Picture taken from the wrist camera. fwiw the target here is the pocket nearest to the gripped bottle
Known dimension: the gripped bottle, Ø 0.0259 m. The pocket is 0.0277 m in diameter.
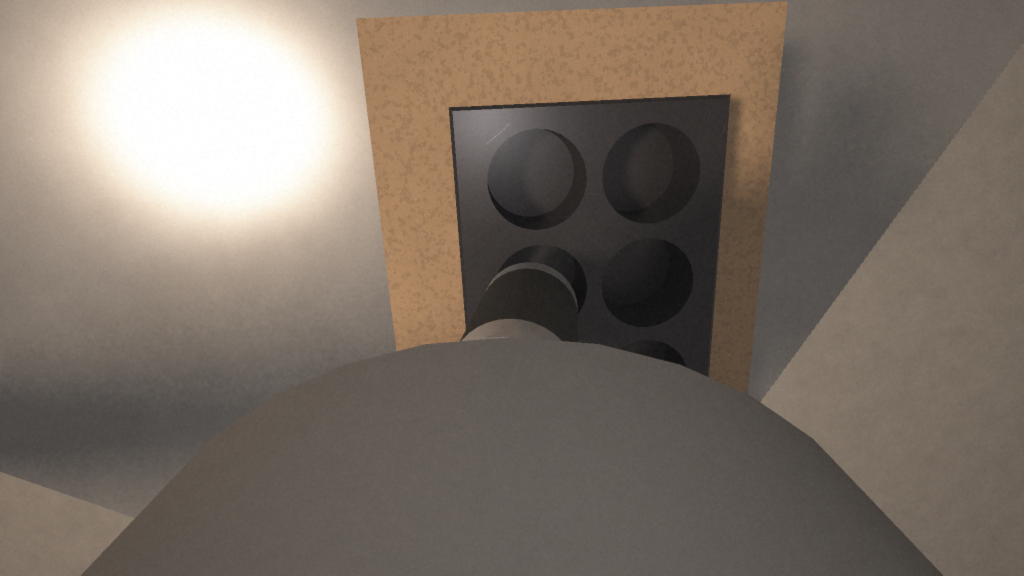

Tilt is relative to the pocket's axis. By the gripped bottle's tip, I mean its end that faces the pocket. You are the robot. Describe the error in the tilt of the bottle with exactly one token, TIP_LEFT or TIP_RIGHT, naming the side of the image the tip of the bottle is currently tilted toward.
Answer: TIP_RIGHT

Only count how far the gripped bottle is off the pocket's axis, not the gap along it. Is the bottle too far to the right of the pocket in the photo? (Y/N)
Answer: N

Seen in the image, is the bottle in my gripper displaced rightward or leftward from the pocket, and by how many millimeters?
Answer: Leftward, 4.0 mm
